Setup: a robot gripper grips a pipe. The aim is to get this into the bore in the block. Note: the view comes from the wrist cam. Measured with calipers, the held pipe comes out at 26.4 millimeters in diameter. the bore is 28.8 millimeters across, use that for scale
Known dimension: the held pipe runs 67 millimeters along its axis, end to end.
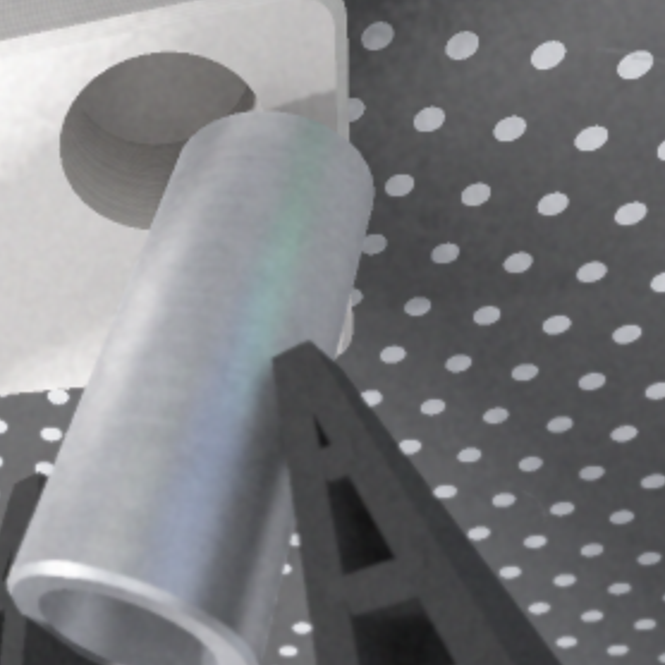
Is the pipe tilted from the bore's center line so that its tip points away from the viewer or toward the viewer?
Toward
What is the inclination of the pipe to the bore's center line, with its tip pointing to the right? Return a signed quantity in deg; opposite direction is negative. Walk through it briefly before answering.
Tip at [270, 188]
50 mm back along its center line: [170, 497]
If it were straight, that would be at [315, 469]
The difference has a component of 147.0 px to the left
At about 9.89 px/mm, that's 147.0 / 9.89 = 14.9 mm
Its back end leans asin(14.9 / 50) = 17° that way, so its tip points to the right
Final answer: 17
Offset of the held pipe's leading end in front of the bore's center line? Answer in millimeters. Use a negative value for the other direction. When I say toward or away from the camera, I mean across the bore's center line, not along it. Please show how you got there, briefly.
Tip at [270, 188], bore at [161, 147]
Gap along the axis ≈ 5.4 mm
Pushed straight in, it lands at [267, 166]
Its miss has a component of 33.5 px away from the viewer
Scale that way ≈ 6.08 px/mm
Offset = 33.5 / 6.08 = 5.5 mm
Final answer: -5.5
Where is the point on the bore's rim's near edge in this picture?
[149, 53]
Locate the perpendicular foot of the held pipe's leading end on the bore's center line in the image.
[161, 168]
